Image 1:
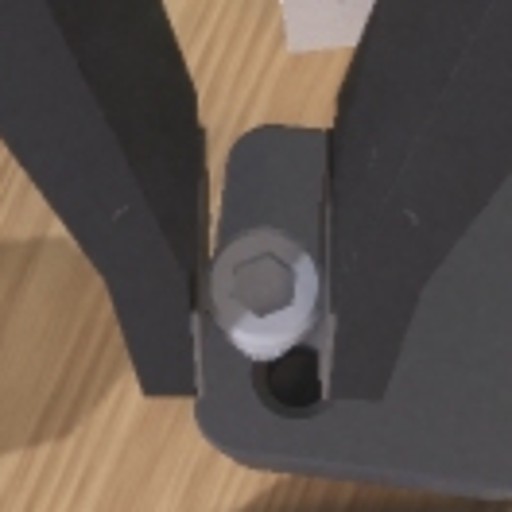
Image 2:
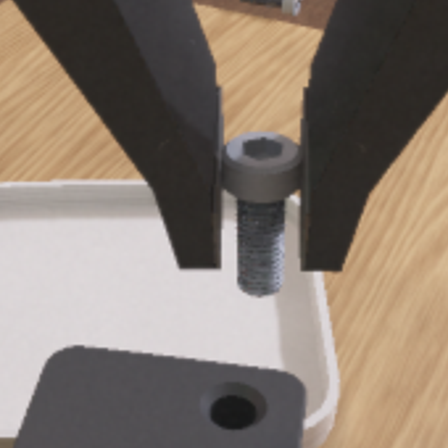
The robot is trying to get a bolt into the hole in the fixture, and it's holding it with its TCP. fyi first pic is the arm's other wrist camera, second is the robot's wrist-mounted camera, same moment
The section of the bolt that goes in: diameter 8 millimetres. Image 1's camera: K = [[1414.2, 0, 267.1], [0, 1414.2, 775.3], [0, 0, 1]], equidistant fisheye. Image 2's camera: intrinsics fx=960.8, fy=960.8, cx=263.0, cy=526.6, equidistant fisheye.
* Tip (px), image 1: (263, 328)
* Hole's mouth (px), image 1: (297, 373)
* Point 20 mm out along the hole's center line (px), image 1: (292, 355)
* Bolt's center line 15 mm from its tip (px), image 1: (264, 306)
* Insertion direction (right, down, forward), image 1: [0.06, -0.16, 0.98]
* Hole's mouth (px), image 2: (233, 405)
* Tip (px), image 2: (260, 283)
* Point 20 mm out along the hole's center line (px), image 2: (239, 328)
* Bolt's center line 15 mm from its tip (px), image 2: (261, 212)
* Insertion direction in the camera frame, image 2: [-0.07, 0.60, 0.80]
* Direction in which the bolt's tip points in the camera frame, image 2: [-0.01, 0.59, 0.81]
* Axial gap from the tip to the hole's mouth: 32.0 mm
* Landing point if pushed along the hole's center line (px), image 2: (248, 412)
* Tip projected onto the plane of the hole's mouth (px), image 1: (276, 362)
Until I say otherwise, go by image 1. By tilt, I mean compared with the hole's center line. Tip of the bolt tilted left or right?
Left
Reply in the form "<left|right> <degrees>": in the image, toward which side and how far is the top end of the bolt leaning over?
right 3.4
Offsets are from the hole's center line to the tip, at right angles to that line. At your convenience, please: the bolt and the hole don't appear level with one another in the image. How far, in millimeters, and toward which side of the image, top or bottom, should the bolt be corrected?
Toward the bottom, 1.7 mm
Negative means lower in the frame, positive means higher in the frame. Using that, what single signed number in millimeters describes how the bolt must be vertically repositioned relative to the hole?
-1.7 mm
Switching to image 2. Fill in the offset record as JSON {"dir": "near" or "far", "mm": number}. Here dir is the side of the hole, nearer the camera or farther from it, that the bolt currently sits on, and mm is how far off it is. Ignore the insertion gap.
{"dir": "near", "mm": 1.5}
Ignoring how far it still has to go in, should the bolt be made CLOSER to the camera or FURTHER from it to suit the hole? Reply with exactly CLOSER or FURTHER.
FURTHER
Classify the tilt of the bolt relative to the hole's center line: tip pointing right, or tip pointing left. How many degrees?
3.4 degrees right
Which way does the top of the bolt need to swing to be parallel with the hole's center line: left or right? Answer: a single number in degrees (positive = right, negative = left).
+3.4
